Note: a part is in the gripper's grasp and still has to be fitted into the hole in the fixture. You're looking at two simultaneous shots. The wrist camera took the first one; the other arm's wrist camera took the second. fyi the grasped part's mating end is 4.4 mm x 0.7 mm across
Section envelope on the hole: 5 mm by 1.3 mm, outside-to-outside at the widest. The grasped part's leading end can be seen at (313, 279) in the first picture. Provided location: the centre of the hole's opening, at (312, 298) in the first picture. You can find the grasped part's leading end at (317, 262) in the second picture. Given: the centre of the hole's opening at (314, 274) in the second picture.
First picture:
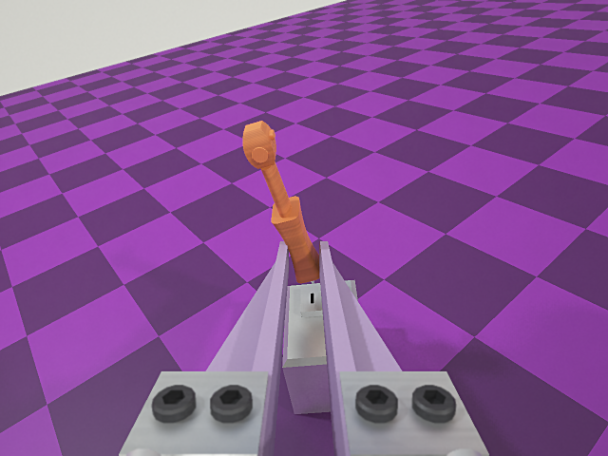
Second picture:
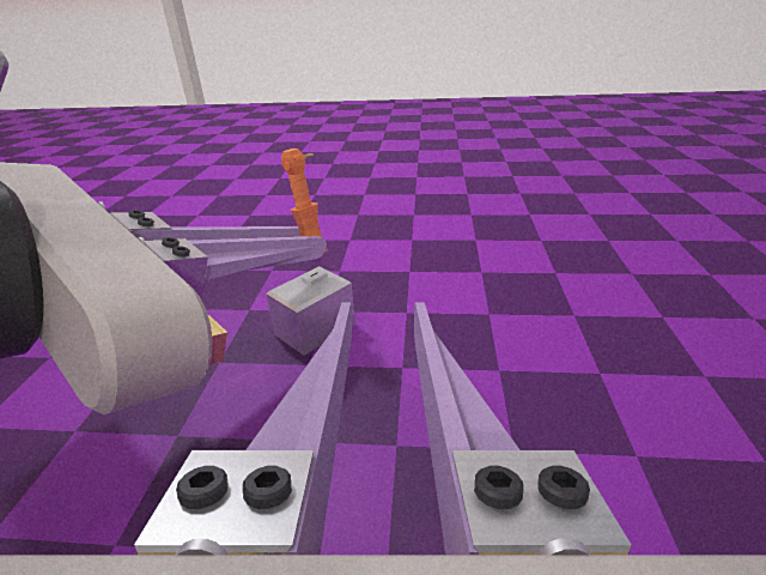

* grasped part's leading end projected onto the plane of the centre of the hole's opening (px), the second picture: (318, 273)
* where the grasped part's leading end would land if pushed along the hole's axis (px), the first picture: (315, 293)
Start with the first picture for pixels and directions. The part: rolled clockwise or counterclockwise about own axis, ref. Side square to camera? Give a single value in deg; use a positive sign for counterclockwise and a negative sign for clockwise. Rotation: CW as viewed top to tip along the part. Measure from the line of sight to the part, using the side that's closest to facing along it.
-14
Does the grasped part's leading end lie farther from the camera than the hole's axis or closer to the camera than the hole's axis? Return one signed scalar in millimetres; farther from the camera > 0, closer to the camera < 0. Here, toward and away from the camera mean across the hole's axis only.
2.1
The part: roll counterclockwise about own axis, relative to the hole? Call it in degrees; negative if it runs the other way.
0
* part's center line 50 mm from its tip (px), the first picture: (263, 154)
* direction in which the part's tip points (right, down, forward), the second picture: [0.16, 0.89, 0.42]
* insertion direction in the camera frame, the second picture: [0.04, 0.85, 0.53]
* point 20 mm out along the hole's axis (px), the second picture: (309, 241)
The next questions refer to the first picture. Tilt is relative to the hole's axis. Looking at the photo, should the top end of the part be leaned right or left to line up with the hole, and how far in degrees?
Right, 9°
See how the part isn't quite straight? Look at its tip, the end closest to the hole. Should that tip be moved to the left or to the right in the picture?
Left
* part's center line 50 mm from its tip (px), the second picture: (295, 168)
